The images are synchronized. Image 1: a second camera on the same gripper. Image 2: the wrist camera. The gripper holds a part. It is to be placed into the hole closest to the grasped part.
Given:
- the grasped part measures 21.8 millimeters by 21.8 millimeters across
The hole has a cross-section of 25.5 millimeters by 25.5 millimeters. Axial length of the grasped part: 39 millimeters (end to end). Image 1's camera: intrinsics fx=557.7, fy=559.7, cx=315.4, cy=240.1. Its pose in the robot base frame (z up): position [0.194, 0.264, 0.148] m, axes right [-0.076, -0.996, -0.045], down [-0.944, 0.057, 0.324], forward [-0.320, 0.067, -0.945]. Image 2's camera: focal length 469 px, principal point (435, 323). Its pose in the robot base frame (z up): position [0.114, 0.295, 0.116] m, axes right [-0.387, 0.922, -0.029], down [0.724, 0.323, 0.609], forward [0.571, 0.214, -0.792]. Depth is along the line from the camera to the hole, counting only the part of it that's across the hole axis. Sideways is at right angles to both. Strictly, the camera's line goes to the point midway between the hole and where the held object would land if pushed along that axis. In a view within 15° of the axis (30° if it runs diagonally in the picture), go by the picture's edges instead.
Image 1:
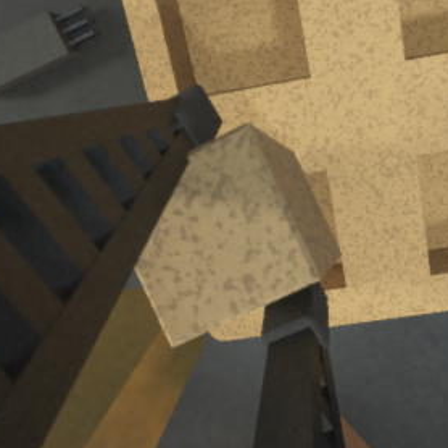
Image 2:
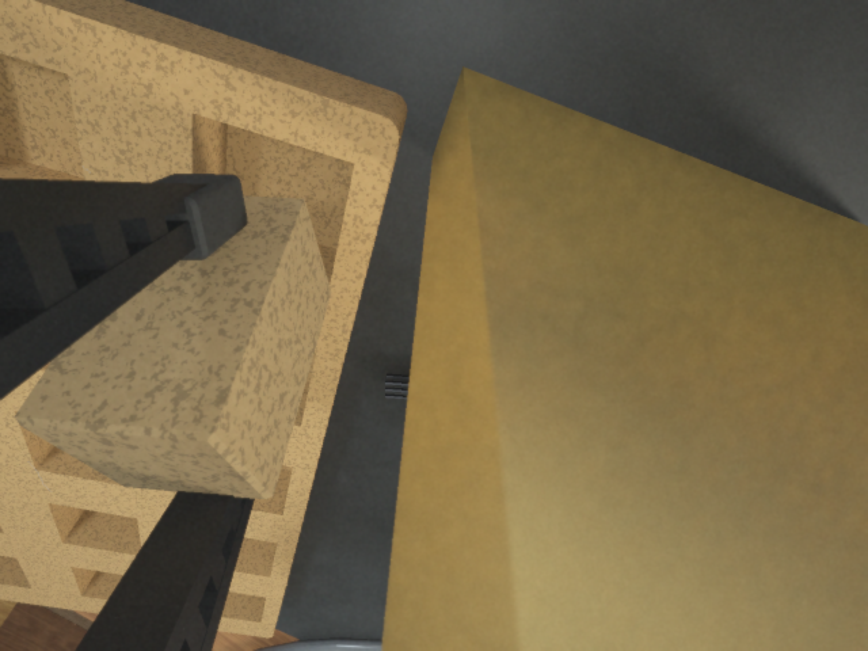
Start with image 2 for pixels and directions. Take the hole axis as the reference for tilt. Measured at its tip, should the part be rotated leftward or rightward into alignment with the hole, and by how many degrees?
Rightward, 7.8°

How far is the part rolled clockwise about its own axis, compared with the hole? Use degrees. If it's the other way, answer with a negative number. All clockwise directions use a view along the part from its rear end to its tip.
-16.8

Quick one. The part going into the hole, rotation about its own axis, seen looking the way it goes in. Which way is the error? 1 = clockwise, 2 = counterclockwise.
2

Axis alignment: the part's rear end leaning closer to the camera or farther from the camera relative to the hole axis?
Farther

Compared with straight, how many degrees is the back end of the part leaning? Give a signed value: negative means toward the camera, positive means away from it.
+14.1°

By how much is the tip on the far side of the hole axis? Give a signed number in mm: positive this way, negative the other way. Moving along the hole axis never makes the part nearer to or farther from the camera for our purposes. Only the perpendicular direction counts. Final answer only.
3.9
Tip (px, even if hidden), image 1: (268, 227)
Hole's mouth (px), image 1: (275, 240)
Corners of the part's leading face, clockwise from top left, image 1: (201, 202), (292, 157), (337, 252), (245, 295)
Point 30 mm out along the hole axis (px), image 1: (254, 302)
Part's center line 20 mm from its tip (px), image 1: (243, 231)
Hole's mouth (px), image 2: (268, 210)
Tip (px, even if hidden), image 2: (258, 244)
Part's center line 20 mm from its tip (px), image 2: (216, 340)
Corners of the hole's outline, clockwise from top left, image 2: (191, 112), (354, 163), (329, 288), (193, 252)
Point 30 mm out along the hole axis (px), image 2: (192, 312)
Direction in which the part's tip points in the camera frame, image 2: [0.09, -0.80, 0.59]
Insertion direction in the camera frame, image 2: [0.03, -0.61, 0.79]
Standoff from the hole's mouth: 4.6 mm
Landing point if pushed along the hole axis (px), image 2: (266, 232)
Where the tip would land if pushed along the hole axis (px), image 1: (271, 220)
